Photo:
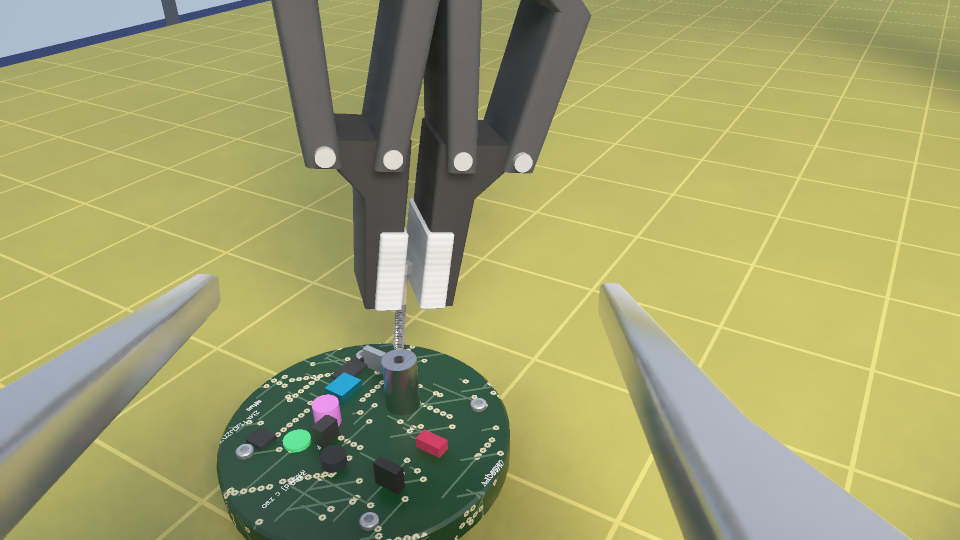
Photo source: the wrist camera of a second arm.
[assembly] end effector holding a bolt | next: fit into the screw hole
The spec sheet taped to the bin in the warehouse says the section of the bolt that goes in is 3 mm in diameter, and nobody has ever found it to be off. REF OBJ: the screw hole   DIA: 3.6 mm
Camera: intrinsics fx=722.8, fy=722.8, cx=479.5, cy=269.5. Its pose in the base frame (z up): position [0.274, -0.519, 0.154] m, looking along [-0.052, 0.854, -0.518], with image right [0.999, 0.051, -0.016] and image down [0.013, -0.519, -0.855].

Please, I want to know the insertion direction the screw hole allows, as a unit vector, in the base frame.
[0.00, 0.00, -1.00]
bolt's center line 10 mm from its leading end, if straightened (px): (395, 317)
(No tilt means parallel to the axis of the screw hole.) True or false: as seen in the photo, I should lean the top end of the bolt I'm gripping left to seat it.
True
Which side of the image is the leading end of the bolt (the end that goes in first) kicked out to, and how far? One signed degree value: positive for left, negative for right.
8°
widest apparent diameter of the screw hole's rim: 13 px
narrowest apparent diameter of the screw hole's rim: 8 px
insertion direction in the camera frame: [0.02, 0.85, 0.52]
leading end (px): (398, 347)
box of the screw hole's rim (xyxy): [392, 355, 405, 363]
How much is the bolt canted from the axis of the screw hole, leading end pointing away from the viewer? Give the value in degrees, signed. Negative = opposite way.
-11
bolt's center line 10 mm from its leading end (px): (400, 314)
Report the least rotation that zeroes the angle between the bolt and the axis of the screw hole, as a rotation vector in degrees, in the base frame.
[13, -5, 0]
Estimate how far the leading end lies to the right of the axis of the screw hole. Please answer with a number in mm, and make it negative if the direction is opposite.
0.2
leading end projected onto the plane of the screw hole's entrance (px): (400, 363)
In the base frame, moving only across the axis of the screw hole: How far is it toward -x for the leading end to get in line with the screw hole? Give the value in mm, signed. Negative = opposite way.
0.6
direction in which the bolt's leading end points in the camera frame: [-0.08, 0.94, 0.32]
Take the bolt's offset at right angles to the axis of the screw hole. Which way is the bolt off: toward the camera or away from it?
Toward the camera, 1.9 mm.
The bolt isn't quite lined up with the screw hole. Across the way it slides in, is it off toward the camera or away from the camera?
toward
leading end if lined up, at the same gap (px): (397, 343)
